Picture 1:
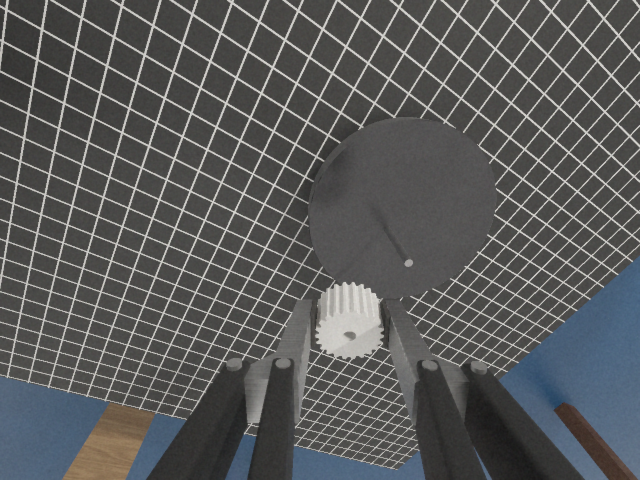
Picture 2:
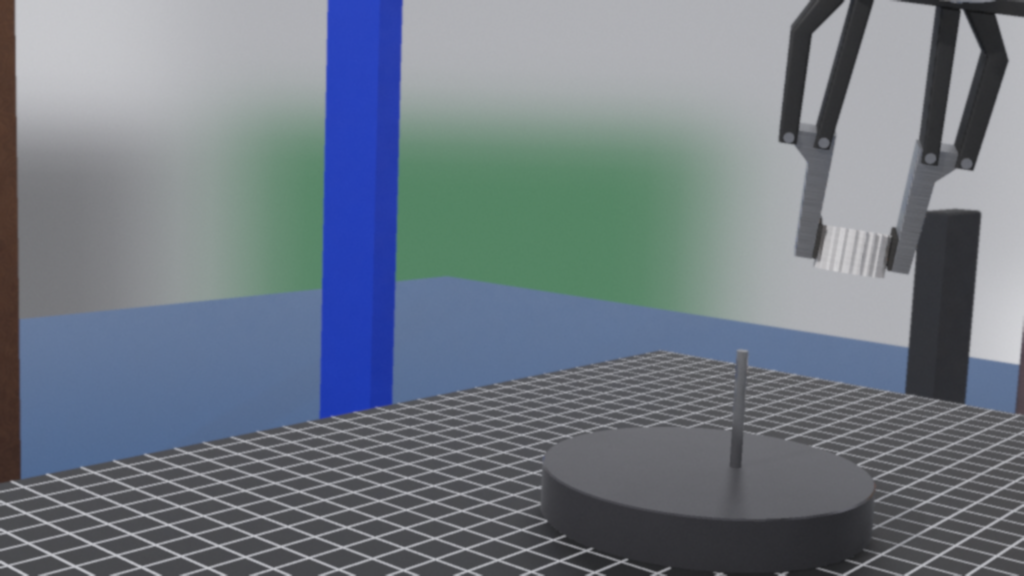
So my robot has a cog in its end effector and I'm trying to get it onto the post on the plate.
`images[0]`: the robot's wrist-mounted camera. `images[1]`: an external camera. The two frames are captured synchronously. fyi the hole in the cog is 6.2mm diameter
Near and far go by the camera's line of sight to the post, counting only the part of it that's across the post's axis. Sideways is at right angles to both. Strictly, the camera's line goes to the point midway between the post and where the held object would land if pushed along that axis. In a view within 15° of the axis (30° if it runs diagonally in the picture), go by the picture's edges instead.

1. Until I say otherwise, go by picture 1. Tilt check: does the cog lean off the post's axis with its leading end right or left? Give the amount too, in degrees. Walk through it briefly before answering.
Leading end at (348, 306)
10 mm back along its center line: (348, 321)
If it were straight, that would be at (351, 320)
The difference has a component of 2.5 px left
At about 2.06 px/mm, that's 2.5 / 2.06 = 1.2 mm
Its tail end leans asin(1.2 / 10) = 7° that way, so its leading end points right
=> 7° right
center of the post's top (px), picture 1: (408, 263)
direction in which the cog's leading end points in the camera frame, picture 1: [0.01, -0.51, 0.86]
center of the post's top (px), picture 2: (742, 350)
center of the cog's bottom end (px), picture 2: (848, 272)
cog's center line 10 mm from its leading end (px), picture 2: (852, 250)
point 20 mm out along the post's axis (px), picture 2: (745, 308)
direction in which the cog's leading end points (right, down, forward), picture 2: [-0.15, 0.98, 0.08]
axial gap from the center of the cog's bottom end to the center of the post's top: 39.4 mm
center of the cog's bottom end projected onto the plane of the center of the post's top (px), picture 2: (842, 357)
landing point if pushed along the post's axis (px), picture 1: (339, 266)
